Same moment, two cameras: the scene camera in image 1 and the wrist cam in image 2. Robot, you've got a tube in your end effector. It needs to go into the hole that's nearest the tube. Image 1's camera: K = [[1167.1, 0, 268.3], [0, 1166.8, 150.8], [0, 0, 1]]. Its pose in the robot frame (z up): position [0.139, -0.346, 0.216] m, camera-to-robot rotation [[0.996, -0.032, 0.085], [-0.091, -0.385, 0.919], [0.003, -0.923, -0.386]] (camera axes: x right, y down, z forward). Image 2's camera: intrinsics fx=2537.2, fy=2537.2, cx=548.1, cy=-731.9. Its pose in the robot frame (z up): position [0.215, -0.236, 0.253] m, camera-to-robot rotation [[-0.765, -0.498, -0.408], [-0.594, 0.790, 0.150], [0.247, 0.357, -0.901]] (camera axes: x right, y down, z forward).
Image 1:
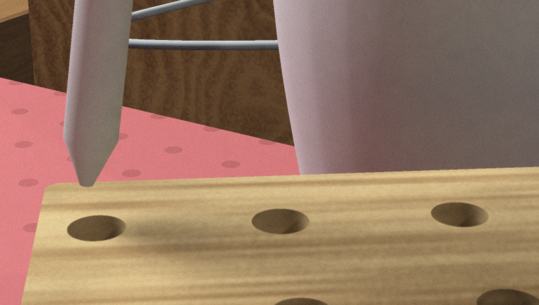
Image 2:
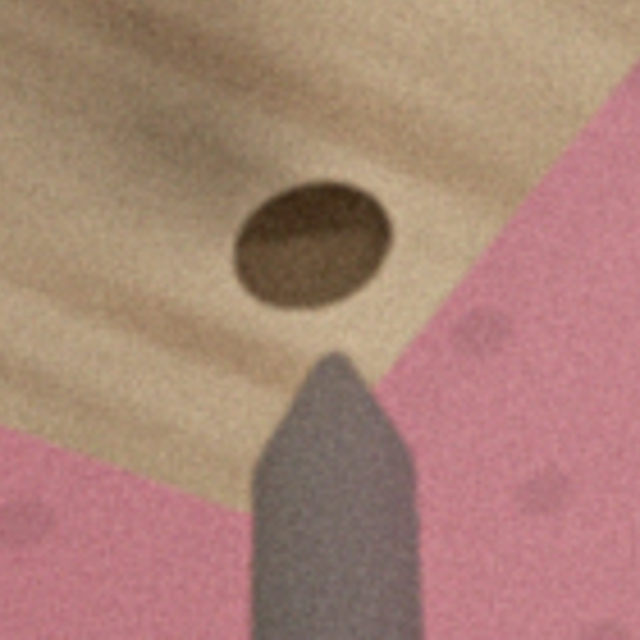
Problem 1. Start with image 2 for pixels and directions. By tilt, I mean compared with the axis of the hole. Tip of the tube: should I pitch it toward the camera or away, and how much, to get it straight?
Toward, 3°

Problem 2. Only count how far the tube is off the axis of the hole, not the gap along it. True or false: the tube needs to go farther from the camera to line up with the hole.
False

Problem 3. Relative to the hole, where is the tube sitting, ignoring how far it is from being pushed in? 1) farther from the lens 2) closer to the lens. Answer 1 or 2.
1

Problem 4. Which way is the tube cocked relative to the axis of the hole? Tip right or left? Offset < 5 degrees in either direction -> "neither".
Right
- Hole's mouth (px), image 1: [96, 228]
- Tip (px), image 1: [86, 184]
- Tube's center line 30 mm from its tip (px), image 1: [101, 25]
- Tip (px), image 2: [333, 365]
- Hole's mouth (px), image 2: [313, 246]
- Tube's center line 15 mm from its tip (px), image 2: [335, 556]
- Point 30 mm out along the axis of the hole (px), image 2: [400, 622]
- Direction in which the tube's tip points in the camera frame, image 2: [-0.09, -0.34, 0.93]
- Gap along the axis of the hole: 7.9 mm
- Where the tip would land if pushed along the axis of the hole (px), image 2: [313, 277]
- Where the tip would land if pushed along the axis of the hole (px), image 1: [88, 223]
